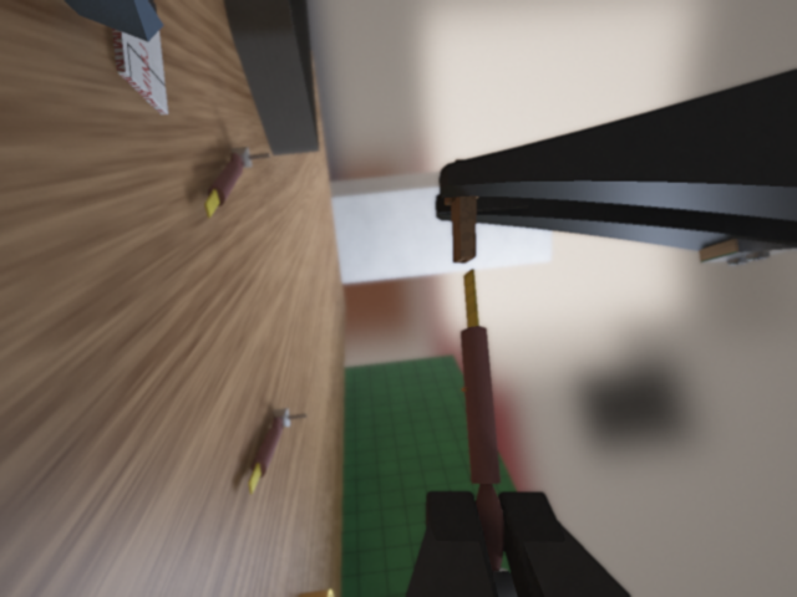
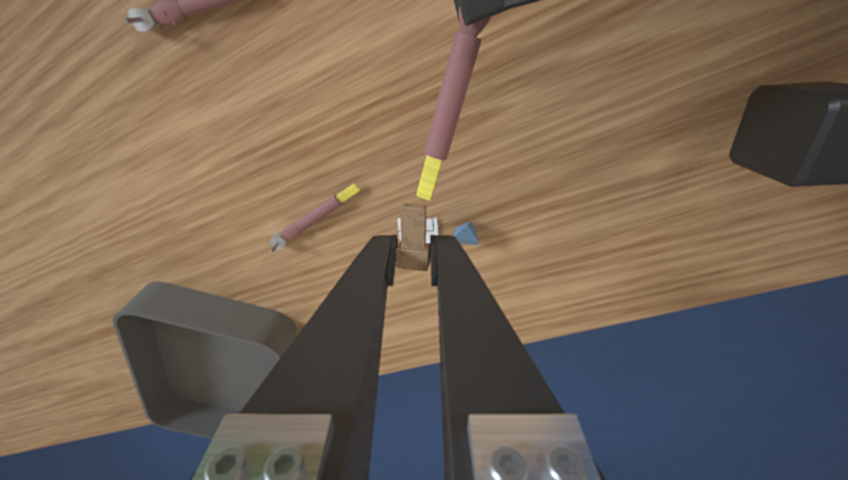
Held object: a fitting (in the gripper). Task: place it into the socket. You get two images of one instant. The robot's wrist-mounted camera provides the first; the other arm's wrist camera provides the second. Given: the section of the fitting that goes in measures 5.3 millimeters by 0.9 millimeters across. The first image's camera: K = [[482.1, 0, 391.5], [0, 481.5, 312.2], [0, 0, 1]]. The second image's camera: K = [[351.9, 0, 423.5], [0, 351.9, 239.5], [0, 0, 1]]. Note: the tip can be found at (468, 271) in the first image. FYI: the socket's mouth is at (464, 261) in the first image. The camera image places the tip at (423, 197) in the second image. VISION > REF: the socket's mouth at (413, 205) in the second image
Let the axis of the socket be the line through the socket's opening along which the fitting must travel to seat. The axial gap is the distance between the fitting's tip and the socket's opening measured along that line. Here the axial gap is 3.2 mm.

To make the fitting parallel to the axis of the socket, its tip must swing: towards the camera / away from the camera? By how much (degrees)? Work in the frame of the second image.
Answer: towards, 2.3 degrees

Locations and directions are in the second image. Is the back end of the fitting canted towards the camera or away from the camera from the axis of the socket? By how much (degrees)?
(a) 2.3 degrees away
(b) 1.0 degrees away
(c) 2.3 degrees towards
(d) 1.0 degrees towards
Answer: c

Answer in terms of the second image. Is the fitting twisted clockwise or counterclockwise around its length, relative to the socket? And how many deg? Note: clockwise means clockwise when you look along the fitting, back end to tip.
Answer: clockwise, 11.0 degrees

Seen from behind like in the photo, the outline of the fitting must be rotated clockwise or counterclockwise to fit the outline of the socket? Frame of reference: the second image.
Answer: counterclockwise

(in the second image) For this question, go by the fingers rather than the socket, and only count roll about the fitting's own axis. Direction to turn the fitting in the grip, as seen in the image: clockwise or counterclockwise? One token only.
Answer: counterclockwise

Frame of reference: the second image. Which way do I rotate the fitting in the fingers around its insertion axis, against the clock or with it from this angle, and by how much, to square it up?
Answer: Against the clock, 18.7°

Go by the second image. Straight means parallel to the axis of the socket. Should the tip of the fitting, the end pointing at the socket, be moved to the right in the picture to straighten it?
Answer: Yes

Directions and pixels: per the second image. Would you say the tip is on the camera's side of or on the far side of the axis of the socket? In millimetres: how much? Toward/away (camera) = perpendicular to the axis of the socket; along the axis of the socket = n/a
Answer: camera's side, 1 mm

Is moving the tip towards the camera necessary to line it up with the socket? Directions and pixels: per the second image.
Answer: no
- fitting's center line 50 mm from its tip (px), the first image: (486, 492)
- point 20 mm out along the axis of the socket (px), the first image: (464, 341)
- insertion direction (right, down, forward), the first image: [0.00, -1.00, 0.08]
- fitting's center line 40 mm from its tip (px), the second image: (459, 68)
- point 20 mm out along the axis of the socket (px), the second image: (413, 146)
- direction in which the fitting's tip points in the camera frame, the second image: [-0.25, 0.83, 0.50]
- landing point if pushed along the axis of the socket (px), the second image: (423, 206)
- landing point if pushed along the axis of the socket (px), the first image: (468, 258)

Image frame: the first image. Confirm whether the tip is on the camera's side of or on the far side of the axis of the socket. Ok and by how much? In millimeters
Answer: camera's side, 3 mm

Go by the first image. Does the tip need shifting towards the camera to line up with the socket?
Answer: no

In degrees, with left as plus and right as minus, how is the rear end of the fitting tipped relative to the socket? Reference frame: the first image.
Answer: -3.7°

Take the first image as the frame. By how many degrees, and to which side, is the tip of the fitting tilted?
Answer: 3.7° to the left
